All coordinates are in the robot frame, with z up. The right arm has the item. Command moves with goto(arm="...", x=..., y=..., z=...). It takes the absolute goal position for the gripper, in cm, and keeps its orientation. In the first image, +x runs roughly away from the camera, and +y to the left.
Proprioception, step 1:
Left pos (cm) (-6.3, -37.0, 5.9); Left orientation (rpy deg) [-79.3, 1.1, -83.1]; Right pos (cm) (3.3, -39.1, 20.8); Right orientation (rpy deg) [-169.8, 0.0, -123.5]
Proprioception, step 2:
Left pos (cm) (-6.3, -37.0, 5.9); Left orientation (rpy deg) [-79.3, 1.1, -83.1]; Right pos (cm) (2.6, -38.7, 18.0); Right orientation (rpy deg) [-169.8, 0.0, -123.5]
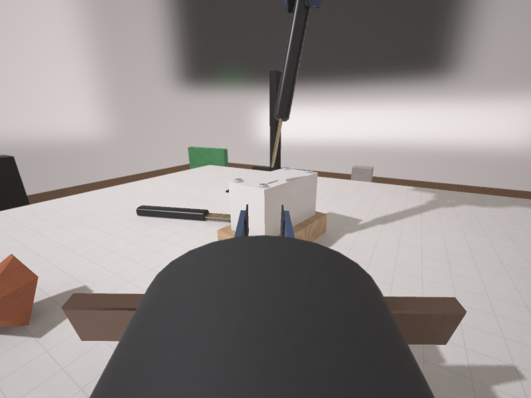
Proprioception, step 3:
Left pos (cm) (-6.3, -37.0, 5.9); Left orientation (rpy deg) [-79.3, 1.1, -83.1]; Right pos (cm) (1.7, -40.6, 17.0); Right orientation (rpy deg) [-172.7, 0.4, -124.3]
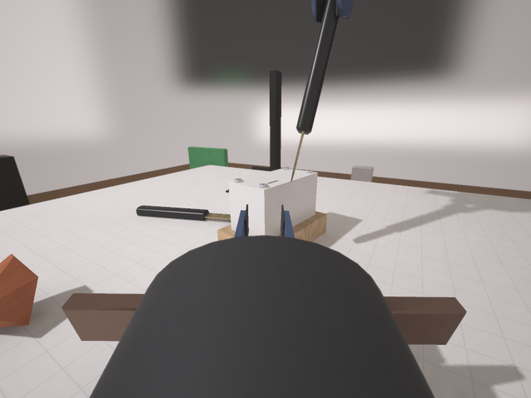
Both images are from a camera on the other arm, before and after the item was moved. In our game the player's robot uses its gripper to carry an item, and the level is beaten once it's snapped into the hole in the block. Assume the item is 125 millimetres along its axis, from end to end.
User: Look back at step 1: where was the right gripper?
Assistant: (3.3, -39.1, 20.8)
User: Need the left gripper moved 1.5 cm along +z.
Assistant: goto(arm="left", x=-6.3, y=-37.0, z=7.4)
